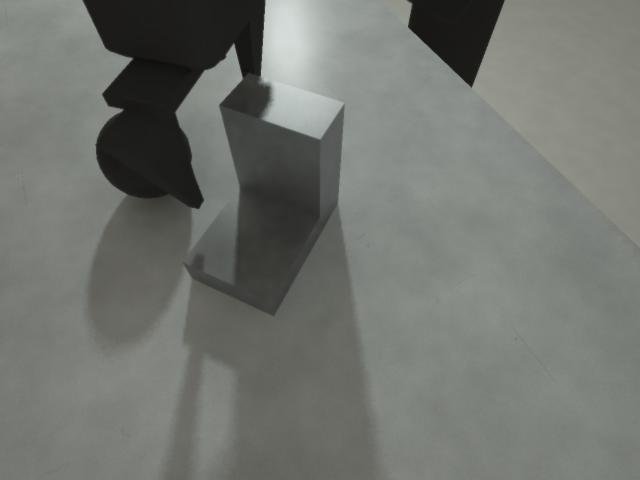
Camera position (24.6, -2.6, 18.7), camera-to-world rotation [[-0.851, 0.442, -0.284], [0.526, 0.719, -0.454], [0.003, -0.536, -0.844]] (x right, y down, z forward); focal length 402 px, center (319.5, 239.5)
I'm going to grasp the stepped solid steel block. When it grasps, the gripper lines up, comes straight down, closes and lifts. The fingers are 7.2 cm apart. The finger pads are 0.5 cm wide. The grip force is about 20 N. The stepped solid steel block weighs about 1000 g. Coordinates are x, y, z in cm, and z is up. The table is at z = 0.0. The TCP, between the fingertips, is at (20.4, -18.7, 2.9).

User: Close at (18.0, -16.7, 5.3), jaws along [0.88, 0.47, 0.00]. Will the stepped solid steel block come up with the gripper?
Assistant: Yes

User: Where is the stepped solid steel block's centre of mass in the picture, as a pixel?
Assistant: (276, 191)
